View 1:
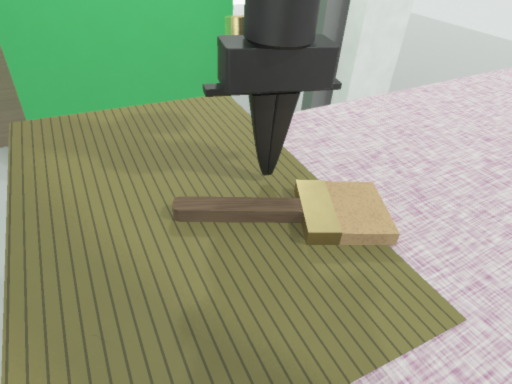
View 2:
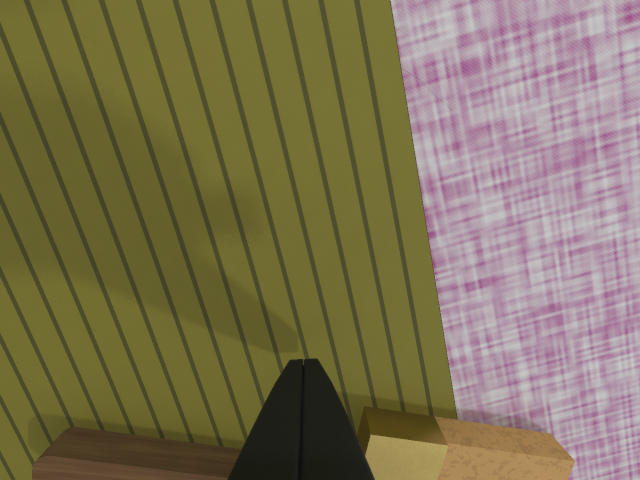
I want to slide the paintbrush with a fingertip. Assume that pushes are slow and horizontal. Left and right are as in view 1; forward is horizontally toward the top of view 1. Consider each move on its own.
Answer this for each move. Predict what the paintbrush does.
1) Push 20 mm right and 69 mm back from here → It slides, and turns counterclockwise by about 25° (seen from above).
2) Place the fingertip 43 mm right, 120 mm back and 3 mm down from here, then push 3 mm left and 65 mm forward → It slides, and turns counterclockwise by about 15° (seen from above).
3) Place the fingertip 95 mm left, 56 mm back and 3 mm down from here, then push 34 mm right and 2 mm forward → It slides along with almost no turn.
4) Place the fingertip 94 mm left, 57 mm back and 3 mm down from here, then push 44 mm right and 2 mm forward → It slides along with almost no turn.
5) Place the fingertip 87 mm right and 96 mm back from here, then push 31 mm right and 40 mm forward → It slides, and turns counterclockwise by about 10° (seen from above).
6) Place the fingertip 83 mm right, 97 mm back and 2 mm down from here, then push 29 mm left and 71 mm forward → It slides, and turns counterclockwise by about 30° (seen from above).
